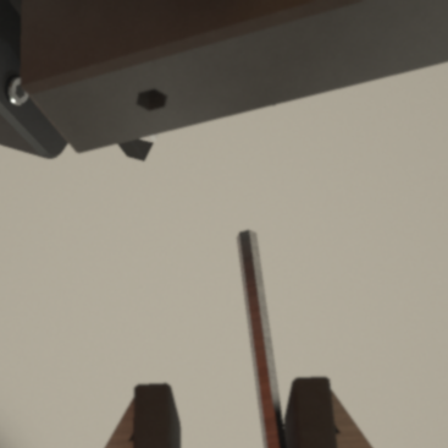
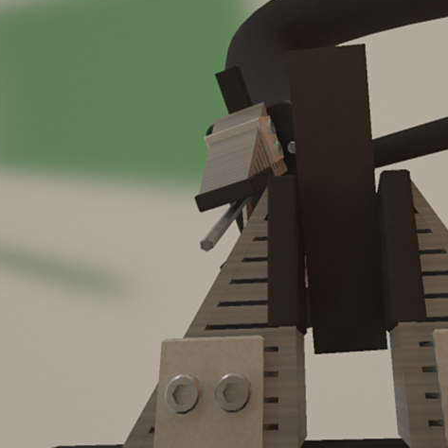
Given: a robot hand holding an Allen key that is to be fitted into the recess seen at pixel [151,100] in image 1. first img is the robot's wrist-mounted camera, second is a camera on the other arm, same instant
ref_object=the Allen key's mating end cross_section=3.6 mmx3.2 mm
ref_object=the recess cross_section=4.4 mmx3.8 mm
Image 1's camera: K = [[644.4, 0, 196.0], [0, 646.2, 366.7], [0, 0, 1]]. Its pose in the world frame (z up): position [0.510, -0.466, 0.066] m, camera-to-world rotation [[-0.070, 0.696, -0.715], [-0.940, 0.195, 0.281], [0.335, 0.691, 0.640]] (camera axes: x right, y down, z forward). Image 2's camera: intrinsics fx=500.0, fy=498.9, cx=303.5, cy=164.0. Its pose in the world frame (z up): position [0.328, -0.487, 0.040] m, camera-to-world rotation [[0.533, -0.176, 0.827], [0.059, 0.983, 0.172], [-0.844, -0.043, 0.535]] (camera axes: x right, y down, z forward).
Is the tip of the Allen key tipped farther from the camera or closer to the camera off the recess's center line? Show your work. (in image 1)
If it were straight, the Allen key would be seen about 63° from end-on
It's seen about 60° from end-on
Its tail end leans 63 - 60 = 3° closer to the camera, so its tip points farther from the camera
Answer: farther
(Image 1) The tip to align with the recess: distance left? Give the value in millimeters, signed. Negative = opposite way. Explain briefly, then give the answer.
Tip at [246, 234], recess at [151, 100]
Gap along the axis ≈ 4.3 mm
Pushed straight in, it lands at [244, 212]
Its miss has a component of 82.4 px right
Scale that way ≈ 6.54 px/mm
Offset = 82.4 / 6.54 = 12.6 mm
Answer: +12.6
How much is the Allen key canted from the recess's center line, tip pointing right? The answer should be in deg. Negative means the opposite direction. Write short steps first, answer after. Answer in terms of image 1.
Tip at [246, 234]
30 mm back along its center line: [268, 399]
If it were straight, that would be at [261, 402]
The difference has a component of 6.8 px right
At about 6.27 px/mm, that's 6.8 / 6.27 = 1.1 mm
Its tail end leans asin(1.1 / 30) = 2° that way, so its tip points left
Answer: -2
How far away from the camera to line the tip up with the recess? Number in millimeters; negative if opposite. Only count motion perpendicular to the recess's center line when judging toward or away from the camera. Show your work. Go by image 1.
Image 1: tip at [246, 234], recess at [151, 100]
Image 2: tip at [206, 245], recess at [342, 259]
Let g be the gap along the axis, d the offset away from image 1's camera, and s the offset to the right in image 1
s ≈ 12.6 mm
In image 1 it looks 21.9 mm out along the axis: 0.78 g + 0.62 d - 0.06 s = 21.9
In image 2 it looks -32.8 mm across the axis (right is positive): -0.98 d - 0.19 s = -32.8
Solving: g = 4.4 mm, d = 31.0 mm
Answer: -31.0
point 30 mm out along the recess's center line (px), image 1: [162, 316]
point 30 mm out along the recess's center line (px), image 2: [338, 227]
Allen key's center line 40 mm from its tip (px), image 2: [239, 204]
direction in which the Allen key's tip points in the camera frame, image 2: [-0.07, 0.17, -0.98]
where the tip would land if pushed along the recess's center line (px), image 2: [202, 250]
